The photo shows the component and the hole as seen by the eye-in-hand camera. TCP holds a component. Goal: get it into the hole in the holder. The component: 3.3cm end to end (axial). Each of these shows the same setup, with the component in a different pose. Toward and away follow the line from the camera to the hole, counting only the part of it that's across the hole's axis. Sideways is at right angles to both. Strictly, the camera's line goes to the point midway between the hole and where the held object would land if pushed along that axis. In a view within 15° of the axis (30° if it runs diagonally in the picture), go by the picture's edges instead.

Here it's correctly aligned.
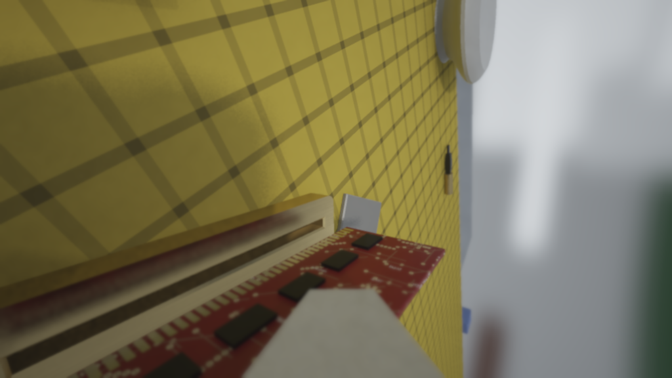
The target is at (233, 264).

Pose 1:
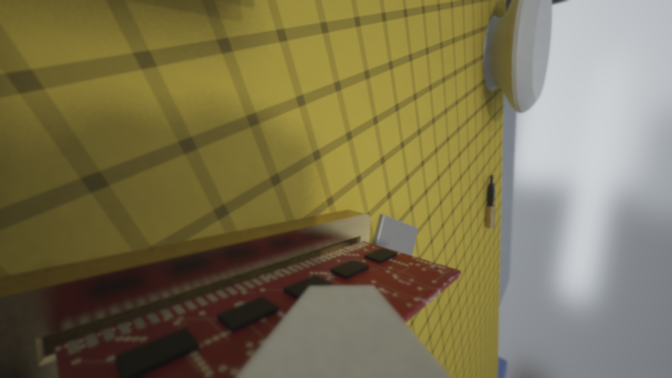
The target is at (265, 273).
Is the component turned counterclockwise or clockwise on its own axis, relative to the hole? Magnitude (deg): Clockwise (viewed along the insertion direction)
0°
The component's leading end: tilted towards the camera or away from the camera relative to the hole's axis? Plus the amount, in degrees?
1° away
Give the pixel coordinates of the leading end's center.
(270, 275)
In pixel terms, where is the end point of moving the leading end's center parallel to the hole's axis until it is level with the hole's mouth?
(267, 273)

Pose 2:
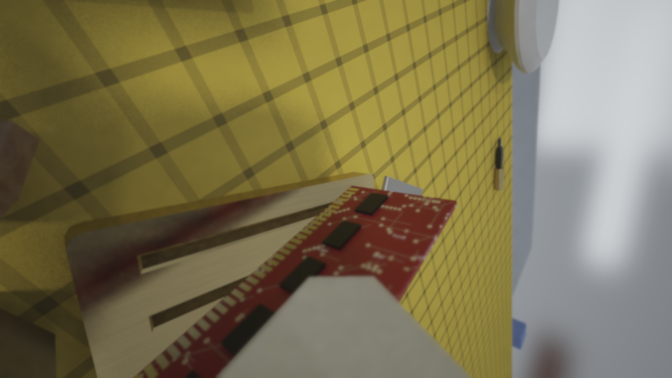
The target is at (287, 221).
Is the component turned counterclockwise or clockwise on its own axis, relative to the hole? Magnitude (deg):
20° counterclockwise
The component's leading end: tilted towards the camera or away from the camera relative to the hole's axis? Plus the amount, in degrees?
4° towards
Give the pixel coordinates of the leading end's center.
(265, 264)
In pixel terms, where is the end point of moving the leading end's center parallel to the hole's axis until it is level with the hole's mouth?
(238, 247)

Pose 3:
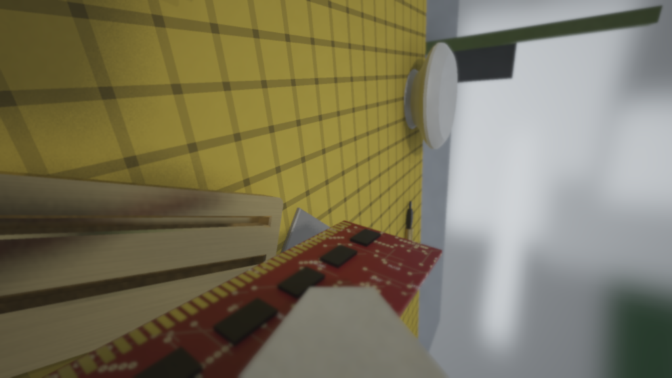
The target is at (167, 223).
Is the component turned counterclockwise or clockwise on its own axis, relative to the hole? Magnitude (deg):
16° counterclockwise
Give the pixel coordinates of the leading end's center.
(257, 267)
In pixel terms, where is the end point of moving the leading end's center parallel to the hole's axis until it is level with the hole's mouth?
(187, 240)

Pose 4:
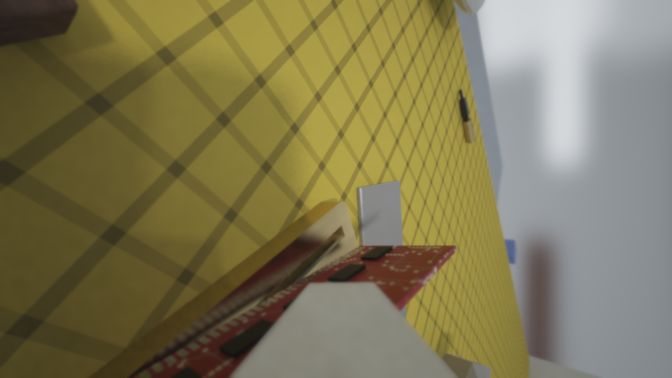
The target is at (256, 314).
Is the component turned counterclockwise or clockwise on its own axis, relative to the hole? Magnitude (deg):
14° clockwise
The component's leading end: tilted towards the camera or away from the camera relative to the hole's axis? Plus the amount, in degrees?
8° away
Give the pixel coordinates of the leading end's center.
(271, 299)
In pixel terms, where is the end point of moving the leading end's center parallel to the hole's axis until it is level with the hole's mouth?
(266, 298)

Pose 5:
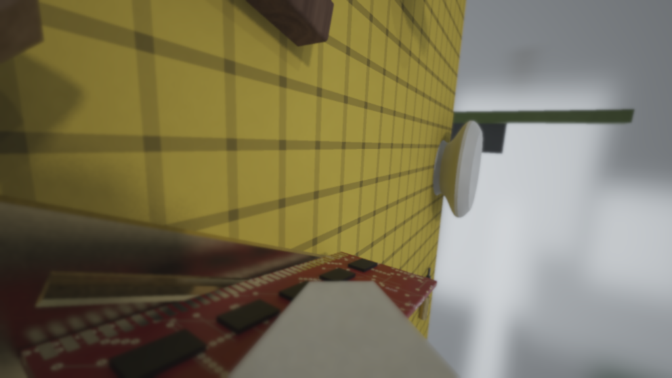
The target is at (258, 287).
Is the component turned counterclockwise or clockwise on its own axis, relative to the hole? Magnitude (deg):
16° counterclockwise
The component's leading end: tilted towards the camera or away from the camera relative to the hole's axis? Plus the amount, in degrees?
1° away
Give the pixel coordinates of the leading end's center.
(257, 280)
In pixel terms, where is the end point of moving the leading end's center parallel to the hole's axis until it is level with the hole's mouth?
(255, 279)

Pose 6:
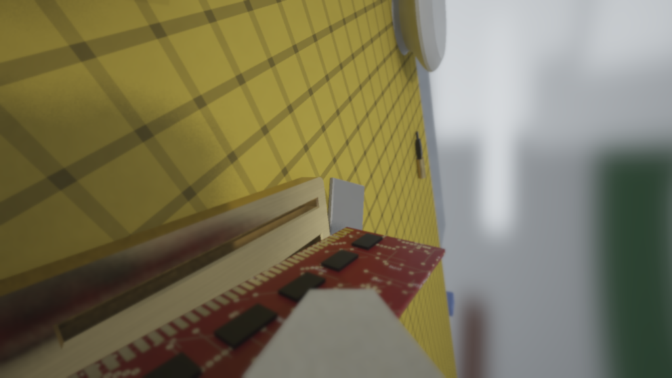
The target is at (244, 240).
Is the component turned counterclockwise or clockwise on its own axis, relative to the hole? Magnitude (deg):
2° clockwise
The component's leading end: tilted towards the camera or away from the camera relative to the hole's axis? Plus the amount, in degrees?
3° away
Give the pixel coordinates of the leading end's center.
(259, 276)
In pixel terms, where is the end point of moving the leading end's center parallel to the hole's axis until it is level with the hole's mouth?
(226, 268)

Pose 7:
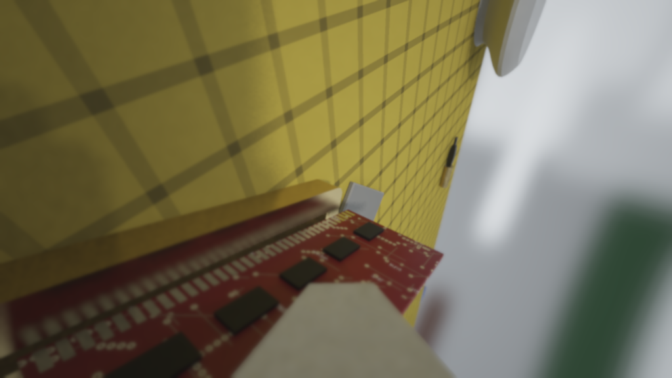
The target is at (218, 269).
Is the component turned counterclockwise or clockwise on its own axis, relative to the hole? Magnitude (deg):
0°
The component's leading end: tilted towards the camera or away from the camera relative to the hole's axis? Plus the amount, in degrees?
0°
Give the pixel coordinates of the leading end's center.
(259, 251)
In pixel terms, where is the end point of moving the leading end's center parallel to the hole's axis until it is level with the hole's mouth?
(256, 250)
